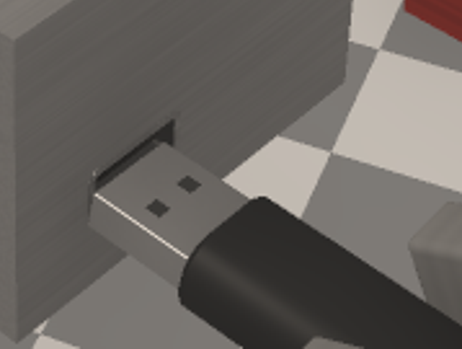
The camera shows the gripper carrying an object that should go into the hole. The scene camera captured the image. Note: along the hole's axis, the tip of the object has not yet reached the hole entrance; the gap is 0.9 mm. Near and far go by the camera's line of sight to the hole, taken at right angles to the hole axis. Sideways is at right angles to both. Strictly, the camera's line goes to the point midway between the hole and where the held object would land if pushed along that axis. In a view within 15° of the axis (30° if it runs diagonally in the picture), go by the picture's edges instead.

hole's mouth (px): [134, 164]
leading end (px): [125, 182]
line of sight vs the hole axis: 63°
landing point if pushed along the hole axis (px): [118, 177]

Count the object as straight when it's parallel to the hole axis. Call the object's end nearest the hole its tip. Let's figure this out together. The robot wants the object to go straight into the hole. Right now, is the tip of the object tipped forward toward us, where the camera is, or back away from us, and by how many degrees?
Forward toward us, 6 degrees.

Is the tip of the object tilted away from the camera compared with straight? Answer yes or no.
no

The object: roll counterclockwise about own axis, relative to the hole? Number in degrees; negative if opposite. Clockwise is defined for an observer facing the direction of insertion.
-7

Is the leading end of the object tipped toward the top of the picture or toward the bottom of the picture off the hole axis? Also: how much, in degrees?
up, 1°
